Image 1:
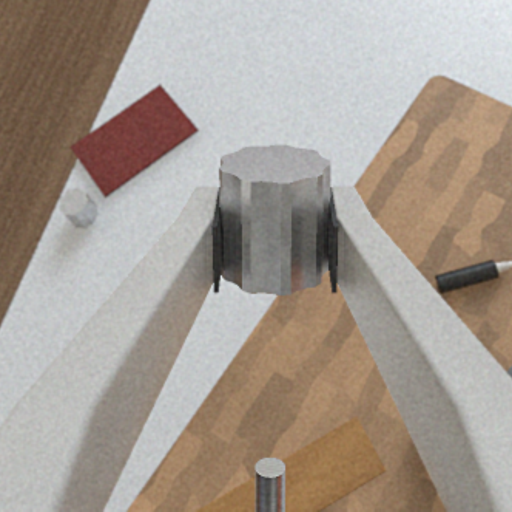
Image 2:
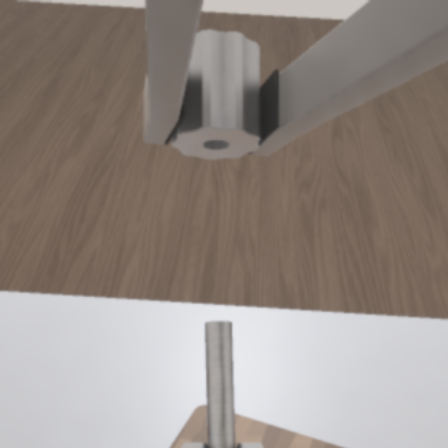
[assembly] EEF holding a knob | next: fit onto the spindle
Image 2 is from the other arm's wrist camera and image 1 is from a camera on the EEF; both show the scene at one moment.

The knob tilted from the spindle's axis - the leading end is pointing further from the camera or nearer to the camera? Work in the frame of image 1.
further

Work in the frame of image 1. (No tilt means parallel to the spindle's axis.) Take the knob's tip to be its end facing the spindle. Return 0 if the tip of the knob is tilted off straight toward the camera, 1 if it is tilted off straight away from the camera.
1

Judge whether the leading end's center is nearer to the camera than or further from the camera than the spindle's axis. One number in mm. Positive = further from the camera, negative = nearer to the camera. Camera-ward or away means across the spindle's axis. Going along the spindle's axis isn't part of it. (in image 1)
1

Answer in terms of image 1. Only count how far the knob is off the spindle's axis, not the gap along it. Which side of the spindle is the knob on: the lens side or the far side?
the far side

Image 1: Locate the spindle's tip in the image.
(270, 467)

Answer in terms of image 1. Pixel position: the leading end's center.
(274, 269)

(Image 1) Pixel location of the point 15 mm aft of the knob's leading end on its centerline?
(274, 203)

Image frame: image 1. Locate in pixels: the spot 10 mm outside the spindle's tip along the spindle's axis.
(270, 426)

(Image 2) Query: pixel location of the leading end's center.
(216, 144)

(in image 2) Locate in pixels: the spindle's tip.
(218, 323)

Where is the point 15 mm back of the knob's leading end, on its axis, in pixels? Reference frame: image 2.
(215, 86)

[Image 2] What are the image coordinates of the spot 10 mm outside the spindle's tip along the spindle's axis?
(217, 283)

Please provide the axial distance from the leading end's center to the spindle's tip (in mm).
46

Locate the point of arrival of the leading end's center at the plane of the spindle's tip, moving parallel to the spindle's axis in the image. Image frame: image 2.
(221, 323)

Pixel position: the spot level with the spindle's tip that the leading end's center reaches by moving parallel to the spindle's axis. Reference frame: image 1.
(274, 464)

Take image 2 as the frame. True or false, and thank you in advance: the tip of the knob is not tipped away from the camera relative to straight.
False

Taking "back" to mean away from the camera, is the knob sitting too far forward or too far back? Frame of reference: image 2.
too far back
